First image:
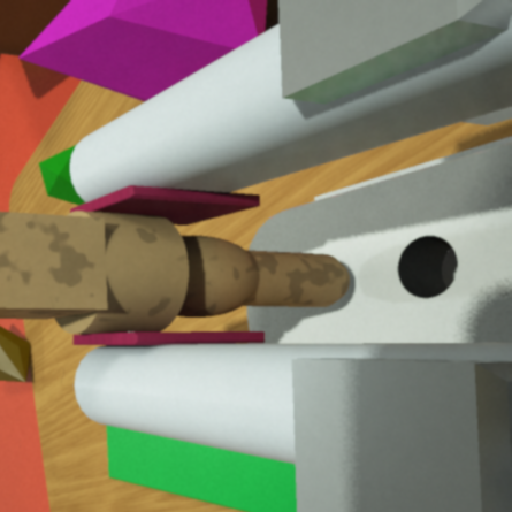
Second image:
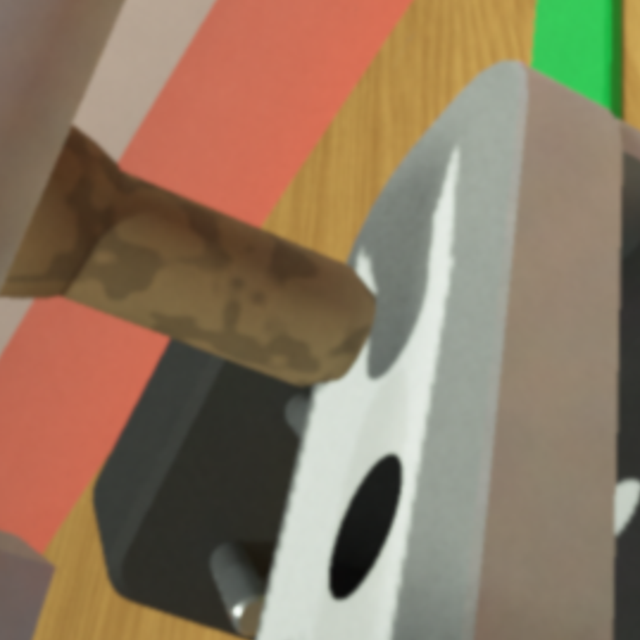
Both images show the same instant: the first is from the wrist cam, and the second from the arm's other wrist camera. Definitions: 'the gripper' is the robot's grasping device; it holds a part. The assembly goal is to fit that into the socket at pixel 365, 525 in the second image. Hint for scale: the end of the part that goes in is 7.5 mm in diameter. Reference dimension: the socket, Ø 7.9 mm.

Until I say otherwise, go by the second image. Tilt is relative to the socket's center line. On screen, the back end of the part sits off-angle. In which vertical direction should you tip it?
Up
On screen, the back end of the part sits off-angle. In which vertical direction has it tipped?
Down
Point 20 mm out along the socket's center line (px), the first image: (297, 262)
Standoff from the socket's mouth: 2.8 mm
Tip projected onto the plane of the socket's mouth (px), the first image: (348, 281)
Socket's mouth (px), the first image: (426, 266)
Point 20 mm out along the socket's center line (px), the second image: (5, 389)
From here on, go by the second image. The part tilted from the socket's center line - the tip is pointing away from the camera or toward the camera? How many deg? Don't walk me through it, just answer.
1° away
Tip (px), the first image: (332, 281)
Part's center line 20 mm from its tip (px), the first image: (215, 277)
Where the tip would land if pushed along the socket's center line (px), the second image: (393, 353)
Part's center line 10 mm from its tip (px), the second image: (197, 274)
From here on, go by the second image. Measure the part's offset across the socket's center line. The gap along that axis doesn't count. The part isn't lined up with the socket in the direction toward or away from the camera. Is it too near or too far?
Too far
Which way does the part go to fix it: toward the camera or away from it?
Toward the camera, 7.3 mm.
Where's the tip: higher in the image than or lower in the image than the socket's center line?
Higher
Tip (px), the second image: (352, 336)
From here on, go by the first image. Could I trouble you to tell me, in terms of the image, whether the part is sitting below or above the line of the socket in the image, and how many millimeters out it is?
Below, 2.2 mm
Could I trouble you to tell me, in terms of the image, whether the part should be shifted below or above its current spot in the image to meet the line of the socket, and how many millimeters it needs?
Above, 2.2 mm
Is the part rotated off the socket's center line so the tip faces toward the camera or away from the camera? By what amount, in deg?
2° away
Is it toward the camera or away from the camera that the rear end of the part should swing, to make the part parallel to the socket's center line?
Away
